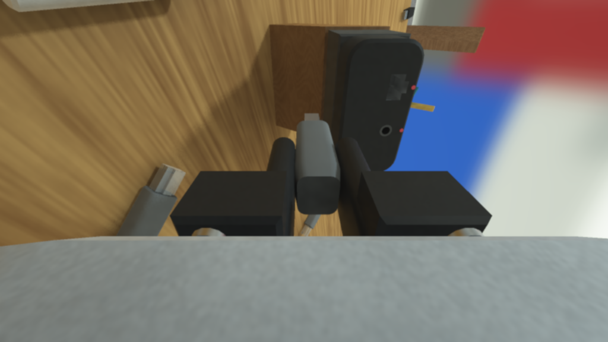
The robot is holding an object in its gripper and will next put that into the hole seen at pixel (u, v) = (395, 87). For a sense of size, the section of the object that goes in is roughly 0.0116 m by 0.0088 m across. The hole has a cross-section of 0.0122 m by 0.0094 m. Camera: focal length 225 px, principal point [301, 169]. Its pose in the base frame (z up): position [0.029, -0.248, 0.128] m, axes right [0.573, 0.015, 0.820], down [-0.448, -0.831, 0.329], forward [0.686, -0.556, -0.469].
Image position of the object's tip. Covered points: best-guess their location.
[311, 124]
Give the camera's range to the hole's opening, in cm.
12.5 cm
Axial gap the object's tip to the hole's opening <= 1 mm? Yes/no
No
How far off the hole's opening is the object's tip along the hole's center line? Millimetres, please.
7 mm
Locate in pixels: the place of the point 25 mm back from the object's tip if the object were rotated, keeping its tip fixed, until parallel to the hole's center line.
[317, 150]
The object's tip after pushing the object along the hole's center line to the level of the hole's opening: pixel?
[309, 119]
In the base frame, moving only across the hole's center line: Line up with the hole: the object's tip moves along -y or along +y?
+y
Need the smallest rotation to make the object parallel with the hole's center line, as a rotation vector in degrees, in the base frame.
[1, 4, 2]
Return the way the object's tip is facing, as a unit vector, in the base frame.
[0.82, -0.02, -0.57]
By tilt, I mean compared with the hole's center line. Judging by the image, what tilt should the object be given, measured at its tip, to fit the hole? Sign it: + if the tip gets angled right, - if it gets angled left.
-3.9°
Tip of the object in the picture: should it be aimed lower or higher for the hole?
higher
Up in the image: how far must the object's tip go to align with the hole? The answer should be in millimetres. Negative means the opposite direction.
15
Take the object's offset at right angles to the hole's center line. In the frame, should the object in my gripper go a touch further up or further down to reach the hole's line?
up
